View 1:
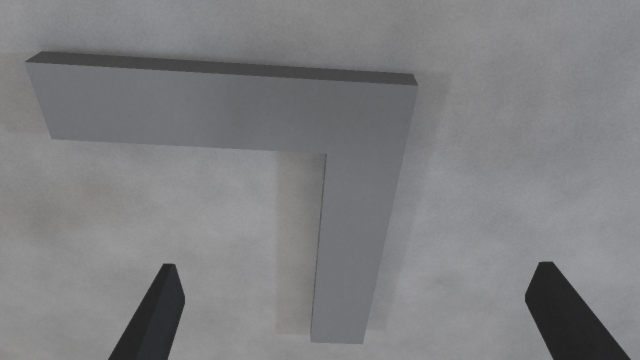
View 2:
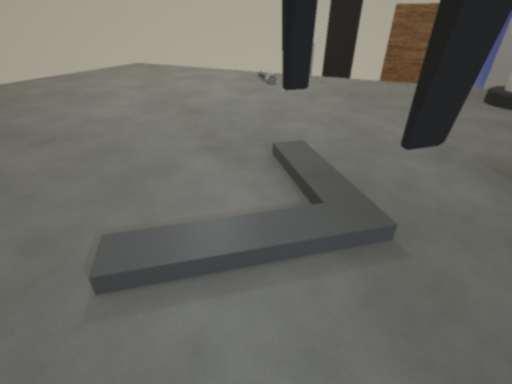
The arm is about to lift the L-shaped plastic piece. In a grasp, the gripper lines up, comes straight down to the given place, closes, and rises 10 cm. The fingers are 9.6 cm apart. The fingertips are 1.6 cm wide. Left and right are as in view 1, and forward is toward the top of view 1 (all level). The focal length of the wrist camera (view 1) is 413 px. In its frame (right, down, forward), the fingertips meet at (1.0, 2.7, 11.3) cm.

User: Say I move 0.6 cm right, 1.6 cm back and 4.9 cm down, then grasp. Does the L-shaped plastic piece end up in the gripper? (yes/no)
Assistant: no

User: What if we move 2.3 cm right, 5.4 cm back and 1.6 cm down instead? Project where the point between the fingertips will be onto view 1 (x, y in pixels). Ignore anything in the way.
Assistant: (405, 343)

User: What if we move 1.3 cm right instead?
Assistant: (402, 279)

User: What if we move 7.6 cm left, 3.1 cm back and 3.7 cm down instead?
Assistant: (149, 259)
